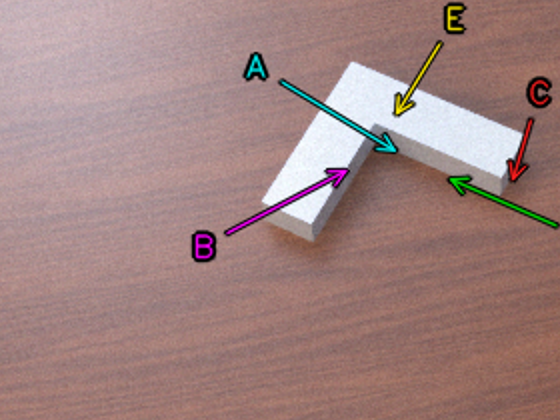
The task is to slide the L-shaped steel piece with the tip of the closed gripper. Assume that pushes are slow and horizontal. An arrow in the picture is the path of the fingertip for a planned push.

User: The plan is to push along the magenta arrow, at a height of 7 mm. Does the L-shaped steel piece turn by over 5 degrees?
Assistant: No
